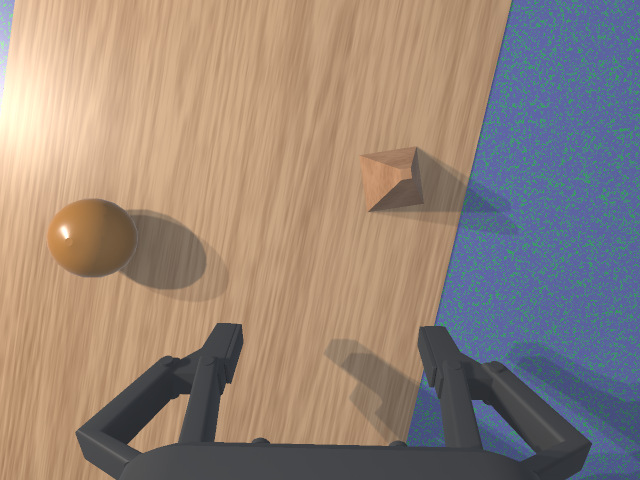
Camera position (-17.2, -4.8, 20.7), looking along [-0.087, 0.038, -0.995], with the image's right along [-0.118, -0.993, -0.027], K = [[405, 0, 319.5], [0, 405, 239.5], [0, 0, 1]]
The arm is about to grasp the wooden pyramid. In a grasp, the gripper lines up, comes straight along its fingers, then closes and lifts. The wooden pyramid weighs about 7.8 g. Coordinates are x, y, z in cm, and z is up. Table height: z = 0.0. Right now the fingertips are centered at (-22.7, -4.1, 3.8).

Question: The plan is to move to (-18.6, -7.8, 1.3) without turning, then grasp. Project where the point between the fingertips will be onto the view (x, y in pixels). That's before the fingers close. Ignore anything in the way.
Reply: (398, 225)

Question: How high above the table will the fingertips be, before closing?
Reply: 1.3 cm

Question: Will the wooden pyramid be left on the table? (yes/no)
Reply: yes
